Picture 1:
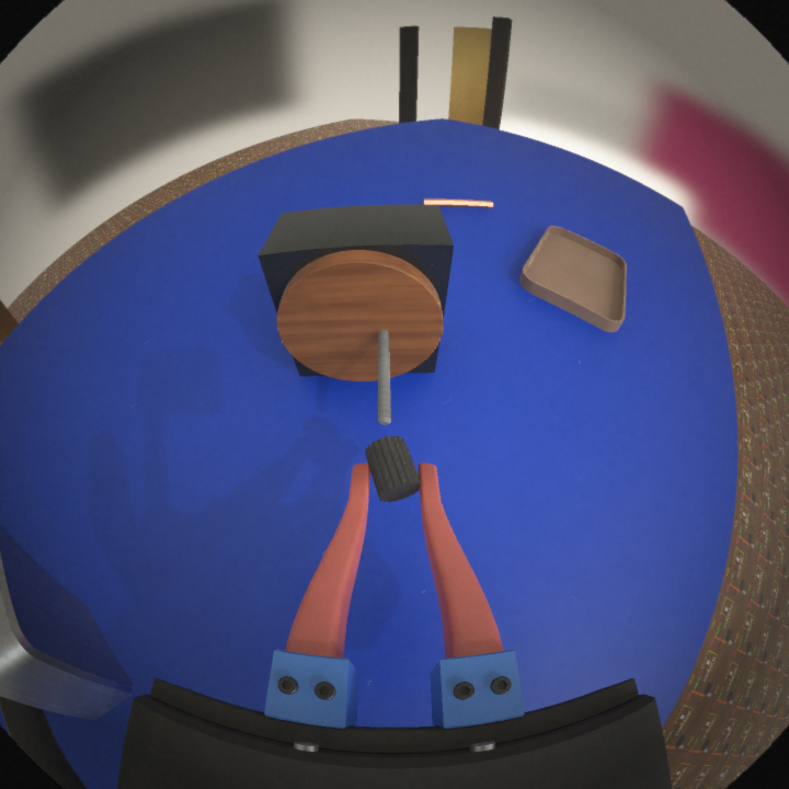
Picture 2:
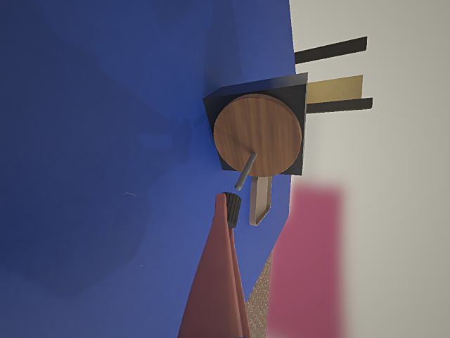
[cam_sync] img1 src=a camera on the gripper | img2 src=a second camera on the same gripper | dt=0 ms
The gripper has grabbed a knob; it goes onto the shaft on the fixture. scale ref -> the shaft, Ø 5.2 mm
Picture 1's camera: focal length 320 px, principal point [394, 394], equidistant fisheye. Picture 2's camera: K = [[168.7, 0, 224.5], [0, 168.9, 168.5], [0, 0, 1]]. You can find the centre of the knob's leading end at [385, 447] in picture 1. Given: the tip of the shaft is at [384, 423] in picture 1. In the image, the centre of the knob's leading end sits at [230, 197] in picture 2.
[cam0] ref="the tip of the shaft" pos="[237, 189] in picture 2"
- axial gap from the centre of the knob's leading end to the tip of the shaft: 9.4 mm
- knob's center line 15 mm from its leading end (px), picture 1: [397, 482]
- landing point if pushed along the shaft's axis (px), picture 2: [235, 188]
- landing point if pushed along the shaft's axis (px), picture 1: [384, 425]
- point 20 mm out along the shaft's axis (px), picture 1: [385, 472]
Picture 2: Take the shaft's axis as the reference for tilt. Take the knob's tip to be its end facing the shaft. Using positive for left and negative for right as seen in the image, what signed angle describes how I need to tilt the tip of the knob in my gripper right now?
-12°
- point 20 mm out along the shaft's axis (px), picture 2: [227, 209]
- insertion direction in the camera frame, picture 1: [-0.03, -0.83, 0.55]
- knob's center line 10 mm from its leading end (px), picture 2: [227, 210]
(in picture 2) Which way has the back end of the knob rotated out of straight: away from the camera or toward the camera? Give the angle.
Away from the camera, 12°
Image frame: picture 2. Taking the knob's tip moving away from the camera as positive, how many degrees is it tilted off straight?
-12°
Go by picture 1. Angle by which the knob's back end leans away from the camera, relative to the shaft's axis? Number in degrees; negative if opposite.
-5
